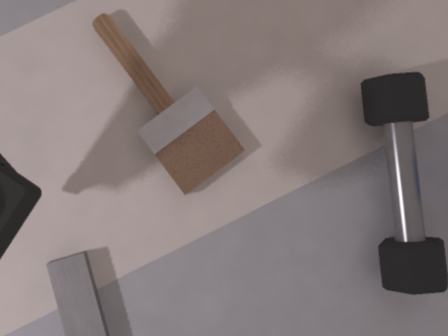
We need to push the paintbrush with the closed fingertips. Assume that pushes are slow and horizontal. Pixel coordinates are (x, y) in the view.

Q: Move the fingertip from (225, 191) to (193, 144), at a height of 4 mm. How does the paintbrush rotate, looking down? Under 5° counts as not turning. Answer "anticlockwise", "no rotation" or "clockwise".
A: no rotation
